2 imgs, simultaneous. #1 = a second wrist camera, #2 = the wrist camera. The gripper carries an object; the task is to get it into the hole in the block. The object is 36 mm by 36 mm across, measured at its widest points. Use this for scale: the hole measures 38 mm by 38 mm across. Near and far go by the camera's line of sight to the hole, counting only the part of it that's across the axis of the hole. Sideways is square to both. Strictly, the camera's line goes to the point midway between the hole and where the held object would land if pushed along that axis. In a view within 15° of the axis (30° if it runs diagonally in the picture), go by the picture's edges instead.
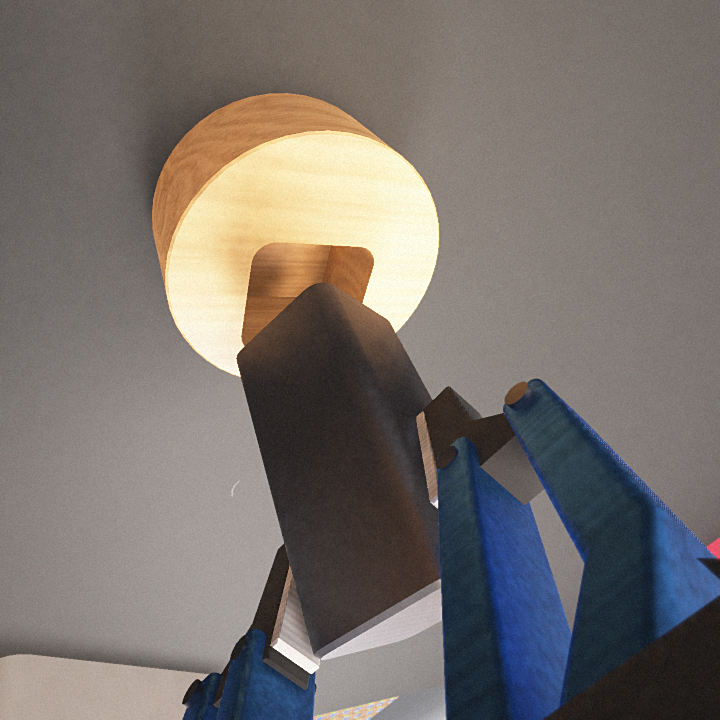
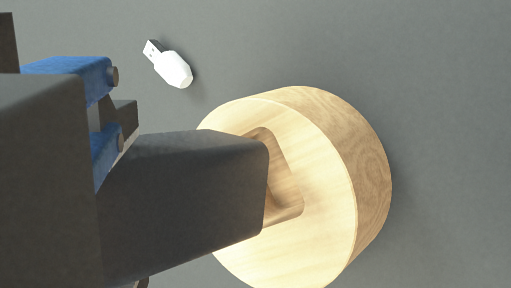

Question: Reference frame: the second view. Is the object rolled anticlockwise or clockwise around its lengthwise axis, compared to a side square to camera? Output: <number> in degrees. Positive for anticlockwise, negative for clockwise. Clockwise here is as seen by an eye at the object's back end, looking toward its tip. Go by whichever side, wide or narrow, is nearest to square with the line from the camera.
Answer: -23

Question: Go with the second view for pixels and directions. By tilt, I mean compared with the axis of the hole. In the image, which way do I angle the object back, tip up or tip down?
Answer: Tip up

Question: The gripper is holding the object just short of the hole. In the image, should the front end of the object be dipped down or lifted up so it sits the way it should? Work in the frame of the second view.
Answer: up

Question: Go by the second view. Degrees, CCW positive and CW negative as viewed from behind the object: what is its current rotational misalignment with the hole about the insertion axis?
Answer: -31°

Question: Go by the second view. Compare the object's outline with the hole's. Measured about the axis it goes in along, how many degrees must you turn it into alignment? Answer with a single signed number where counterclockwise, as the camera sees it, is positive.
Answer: +31 degrees
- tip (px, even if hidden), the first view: (316, 340)
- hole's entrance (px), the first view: (308, 300)
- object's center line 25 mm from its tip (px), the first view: (344, 409)
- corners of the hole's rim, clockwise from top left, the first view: (254, 240), (379, 247), (349, 346), (238, 352)
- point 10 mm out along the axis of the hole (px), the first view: (319, 319)
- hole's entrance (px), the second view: (253, 182)
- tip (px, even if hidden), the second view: (230, 180)
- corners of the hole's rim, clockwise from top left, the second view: (203, 155), (268, 121), (310, 212), (240, 236)
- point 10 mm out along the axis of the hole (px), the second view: (238, 189)
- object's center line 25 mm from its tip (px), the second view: (181, 191)
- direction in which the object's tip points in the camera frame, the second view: [0.63, -0.09, 0.77]
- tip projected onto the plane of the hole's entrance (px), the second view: (251, 170)
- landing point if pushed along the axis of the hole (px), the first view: (301, 313)

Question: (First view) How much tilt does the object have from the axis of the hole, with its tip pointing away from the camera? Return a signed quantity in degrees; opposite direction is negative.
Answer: -7
